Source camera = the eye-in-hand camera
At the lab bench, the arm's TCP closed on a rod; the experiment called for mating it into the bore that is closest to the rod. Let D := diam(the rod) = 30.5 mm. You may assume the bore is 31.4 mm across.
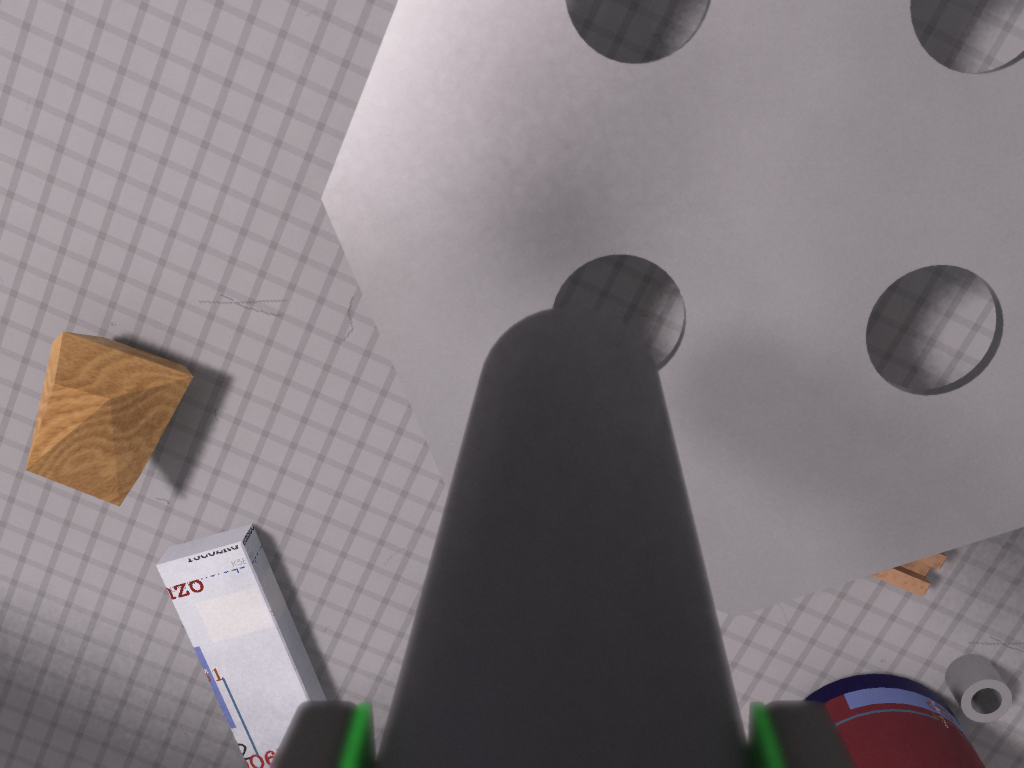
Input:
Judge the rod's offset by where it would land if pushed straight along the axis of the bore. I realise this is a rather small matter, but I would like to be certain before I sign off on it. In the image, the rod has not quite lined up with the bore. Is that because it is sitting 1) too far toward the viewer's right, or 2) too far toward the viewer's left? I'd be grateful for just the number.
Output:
2
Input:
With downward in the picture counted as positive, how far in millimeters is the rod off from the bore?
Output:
-6.7 mm
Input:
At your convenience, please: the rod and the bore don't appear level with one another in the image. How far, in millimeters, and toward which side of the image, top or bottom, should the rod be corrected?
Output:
Toward the bottom, 6.7 mm
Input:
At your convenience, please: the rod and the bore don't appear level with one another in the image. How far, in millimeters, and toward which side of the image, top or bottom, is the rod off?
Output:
Toward the top, 6.7 mm
